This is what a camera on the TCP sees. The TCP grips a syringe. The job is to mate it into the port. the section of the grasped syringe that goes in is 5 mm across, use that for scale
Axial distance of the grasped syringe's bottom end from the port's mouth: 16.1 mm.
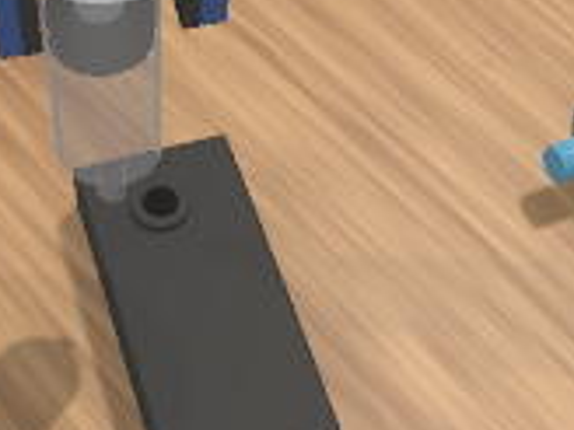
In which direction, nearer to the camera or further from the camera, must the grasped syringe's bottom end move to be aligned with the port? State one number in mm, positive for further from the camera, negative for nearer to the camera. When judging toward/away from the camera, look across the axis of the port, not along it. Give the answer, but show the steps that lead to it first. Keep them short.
Tip at x=112, y=192, port at x=160, y=201
Gap along the axis ≈ 16.1 mm
Pushed straight in, it lands at x=116, y=243
Its miss has a component of 40.7 px nearer to the camera
Scale that way ≈ 4.76 px/mm
Offset = 40.7 / 4.76 = 8.6 mm
Final answer: +8.6
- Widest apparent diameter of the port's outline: 37 px
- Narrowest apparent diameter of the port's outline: 31 px
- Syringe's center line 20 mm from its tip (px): x=107, y=116
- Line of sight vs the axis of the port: 34°
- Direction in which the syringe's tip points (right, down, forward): [0.04, 0.47, 0.88]
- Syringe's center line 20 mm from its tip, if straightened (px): x=107, y=116
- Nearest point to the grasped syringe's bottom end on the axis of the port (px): x=160, y=148
